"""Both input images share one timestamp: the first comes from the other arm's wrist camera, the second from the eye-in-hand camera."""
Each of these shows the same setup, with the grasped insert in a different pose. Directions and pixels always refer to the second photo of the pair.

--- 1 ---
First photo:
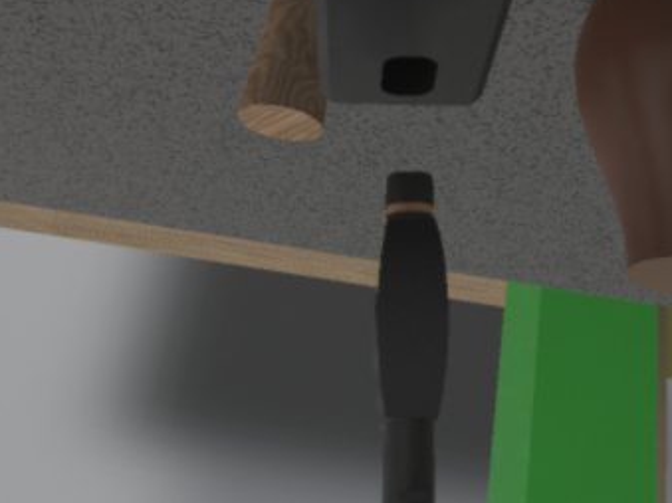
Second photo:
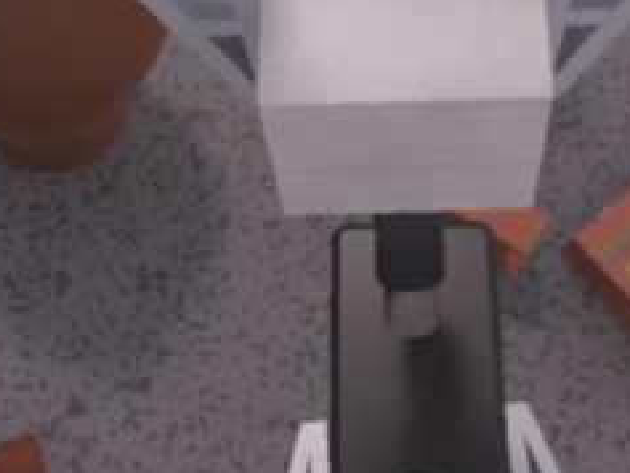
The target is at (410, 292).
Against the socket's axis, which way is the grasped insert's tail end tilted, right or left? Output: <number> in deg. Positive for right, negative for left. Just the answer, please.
0

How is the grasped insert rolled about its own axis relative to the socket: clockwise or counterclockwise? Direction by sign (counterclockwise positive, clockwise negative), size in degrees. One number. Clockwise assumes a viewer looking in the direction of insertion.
0

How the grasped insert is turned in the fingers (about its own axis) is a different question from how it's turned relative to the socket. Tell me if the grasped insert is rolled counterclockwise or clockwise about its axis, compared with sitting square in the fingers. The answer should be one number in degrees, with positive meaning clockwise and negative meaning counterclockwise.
0
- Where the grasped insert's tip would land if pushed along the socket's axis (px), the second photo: (410, 292)
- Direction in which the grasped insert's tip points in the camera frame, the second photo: [0.02, 0.45, 0.89]

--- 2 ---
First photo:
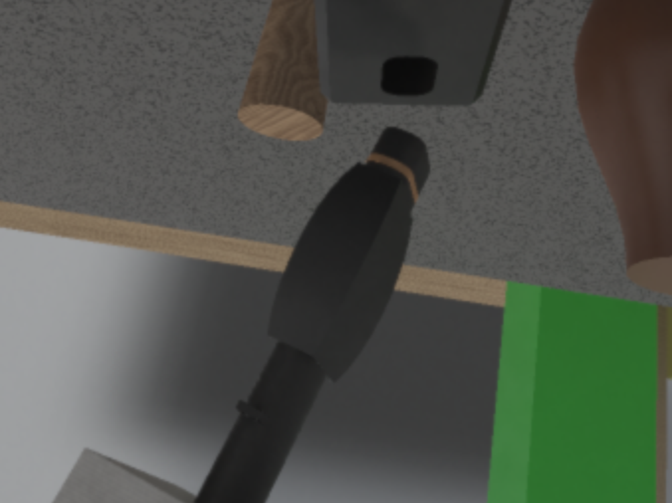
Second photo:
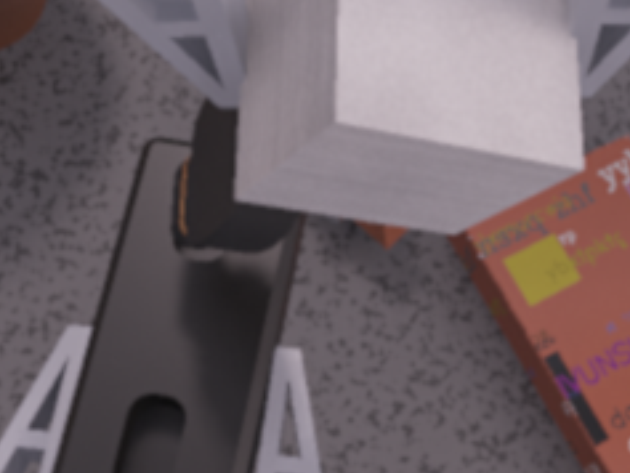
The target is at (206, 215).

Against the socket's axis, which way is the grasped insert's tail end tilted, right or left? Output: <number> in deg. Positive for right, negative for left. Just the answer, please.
22

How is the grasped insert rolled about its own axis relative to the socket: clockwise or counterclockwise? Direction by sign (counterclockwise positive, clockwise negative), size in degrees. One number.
10

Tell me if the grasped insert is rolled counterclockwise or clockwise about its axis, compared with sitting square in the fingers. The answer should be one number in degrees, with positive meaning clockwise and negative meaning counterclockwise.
2
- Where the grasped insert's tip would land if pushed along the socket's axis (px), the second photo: (201, 241)
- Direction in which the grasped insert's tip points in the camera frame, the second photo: [-0.47, 0.32, 0.82]

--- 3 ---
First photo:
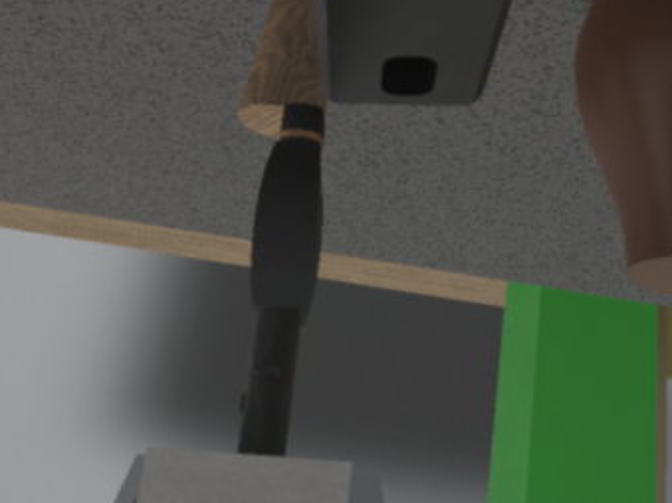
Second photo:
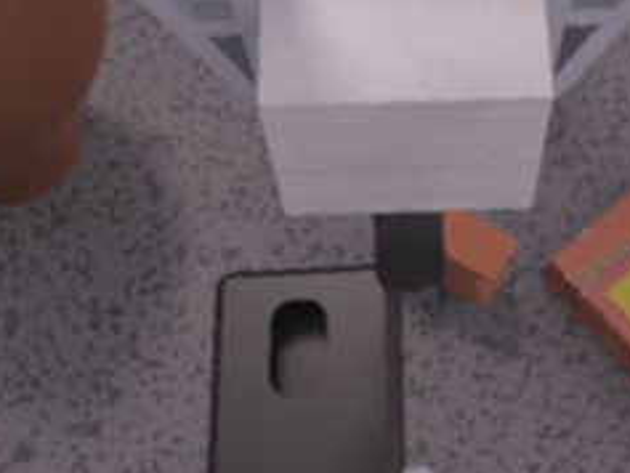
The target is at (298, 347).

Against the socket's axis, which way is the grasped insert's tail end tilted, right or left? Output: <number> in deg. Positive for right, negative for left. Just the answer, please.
3

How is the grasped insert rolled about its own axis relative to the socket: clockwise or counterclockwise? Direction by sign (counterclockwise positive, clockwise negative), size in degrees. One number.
0

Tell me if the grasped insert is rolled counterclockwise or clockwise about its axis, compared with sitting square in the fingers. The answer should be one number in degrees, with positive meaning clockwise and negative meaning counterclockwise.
0
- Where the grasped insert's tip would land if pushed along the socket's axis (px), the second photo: (410, 256)
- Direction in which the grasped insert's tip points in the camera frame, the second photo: [0.02, 0.45, 0.89]

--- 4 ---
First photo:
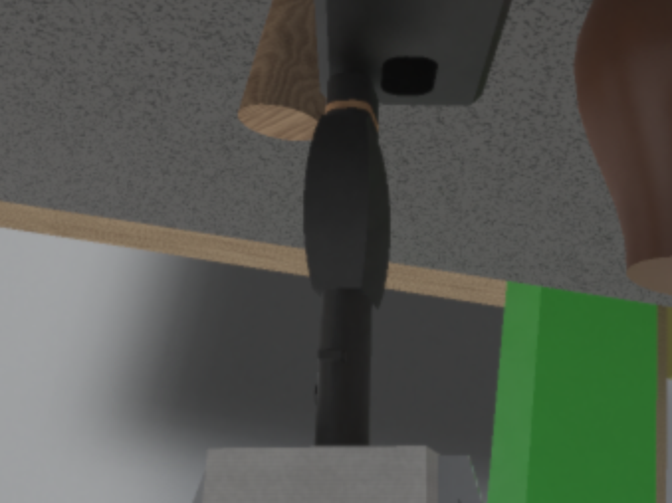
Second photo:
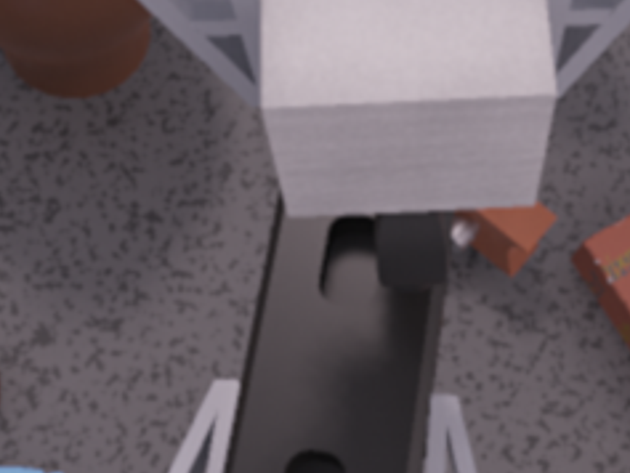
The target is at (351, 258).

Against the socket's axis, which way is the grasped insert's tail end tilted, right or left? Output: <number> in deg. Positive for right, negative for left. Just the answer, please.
0

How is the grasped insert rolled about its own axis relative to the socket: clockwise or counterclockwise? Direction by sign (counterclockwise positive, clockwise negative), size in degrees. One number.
10

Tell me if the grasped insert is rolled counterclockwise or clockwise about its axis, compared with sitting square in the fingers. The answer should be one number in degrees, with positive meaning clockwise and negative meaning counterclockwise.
-1
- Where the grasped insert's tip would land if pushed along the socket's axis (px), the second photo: (409, 256)
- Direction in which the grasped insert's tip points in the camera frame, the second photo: [0.02, 0.45, 0.89]
